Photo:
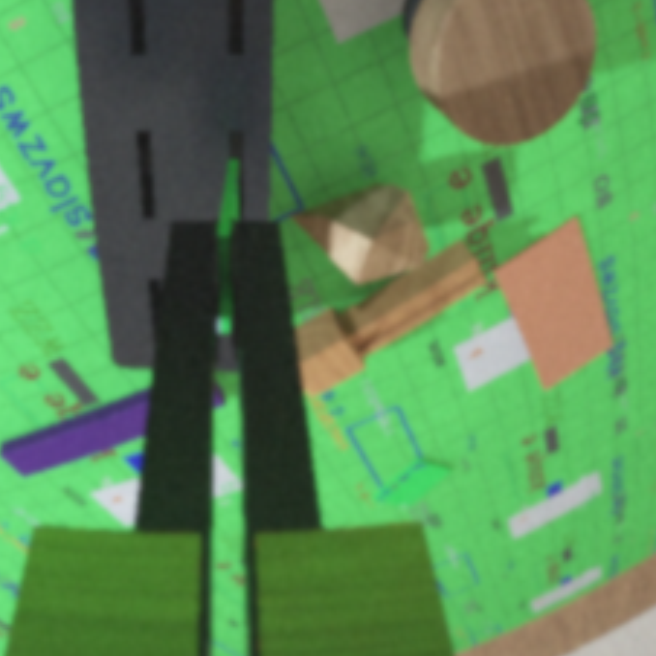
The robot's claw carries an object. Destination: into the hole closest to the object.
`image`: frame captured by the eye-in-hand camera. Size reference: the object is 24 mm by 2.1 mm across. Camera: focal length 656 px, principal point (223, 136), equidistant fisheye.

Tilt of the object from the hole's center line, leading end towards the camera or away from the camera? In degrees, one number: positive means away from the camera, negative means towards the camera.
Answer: -0.3

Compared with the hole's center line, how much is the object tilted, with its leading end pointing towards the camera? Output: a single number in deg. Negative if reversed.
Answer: 0.3

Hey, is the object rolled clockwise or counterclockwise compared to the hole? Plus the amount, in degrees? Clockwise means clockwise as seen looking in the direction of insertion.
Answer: Clockwise, 0.1°

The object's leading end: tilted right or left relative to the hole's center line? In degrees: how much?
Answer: Right, 2.4°

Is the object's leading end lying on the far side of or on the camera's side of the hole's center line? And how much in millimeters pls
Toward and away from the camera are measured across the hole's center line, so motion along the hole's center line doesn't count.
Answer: Camera's side, 1 mm

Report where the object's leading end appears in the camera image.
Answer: (234, 205)

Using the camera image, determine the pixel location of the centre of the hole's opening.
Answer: (236, 176)

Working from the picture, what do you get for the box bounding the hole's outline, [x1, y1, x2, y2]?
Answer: [228, 131, 243, 219]

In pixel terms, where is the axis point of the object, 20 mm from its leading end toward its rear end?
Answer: (228, 252)

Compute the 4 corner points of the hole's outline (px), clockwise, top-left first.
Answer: (228, 131), (243, 131), (243, 219), (229, 219)

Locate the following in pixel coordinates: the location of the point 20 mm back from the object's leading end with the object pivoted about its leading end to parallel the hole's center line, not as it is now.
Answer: (232, 252)

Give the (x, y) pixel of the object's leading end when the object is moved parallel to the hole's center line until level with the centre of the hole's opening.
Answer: (235, 174)

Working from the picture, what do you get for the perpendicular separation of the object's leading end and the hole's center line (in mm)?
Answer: 1 mm
